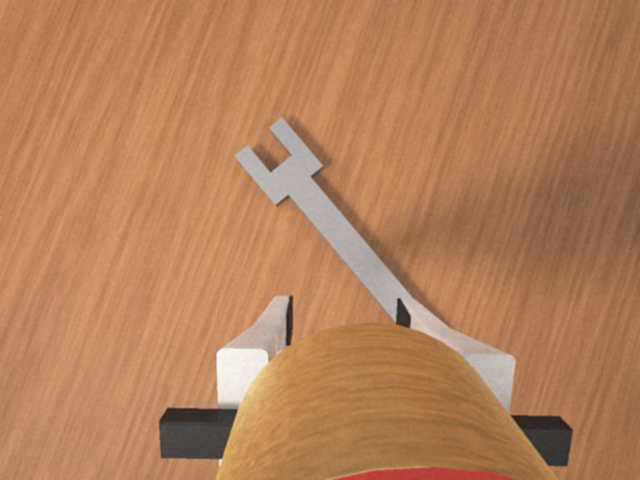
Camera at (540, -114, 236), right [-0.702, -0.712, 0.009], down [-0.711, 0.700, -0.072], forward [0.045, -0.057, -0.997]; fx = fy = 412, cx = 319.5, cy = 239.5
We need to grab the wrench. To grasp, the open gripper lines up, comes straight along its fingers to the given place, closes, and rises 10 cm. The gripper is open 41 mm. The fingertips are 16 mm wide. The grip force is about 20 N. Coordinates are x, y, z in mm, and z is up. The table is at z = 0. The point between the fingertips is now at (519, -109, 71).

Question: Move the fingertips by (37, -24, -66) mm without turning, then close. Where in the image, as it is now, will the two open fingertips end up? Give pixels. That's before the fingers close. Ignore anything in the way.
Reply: (283, 224) and (356, 226)

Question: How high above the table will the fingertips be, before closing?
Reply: 5 mm

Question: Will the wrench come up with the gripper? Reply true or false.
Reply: false
